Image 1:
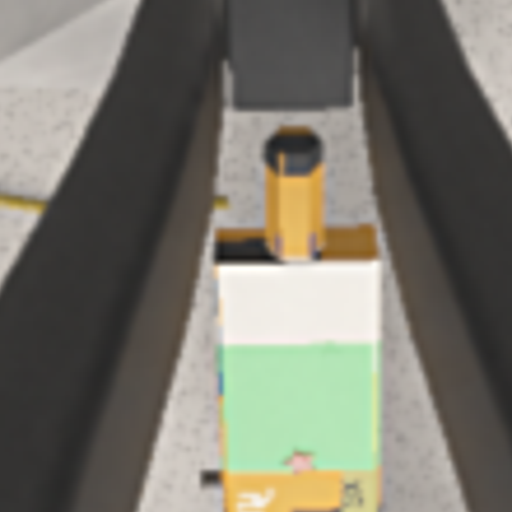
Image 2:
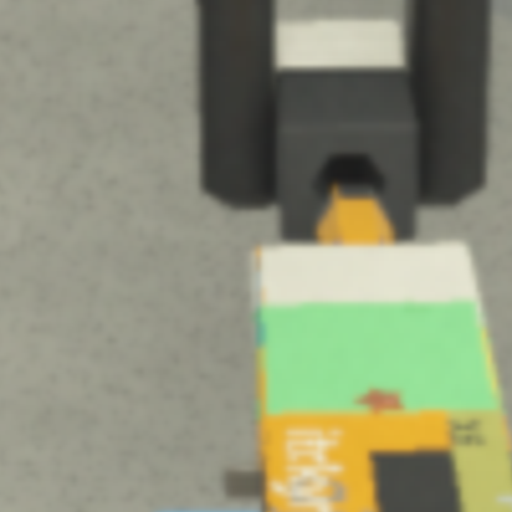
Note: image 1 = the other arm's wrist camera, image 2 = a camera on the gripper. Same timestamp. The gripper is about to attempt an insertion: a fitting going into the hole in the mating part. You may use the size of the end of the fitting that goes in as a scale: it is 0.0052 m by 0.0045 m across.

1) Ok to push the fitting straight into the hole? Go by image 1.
Yes. It's lined up and straight, so guide it straight in.
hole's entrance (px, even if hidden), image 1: (291, 82)
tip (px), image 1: (293, 139)
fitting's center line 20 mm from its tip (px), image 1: (297, 318)
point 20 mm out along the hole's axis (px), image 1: (296, 268)
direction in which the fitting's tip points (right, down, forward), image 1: [-0.01, -0.89, -0.46]
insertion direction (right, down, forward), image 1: [-0.01, -0.89, -0.46]
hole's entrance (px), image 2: (348, 186)
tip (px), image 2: (352, 215)
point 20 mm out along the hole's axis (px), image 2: (362, 298)
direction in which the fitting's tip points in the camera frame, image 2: [-0.05, -0.48, 0.87]
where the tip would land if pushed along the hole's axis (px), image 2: (348, 184)
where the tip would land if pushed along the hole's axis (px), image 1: (292, 83)
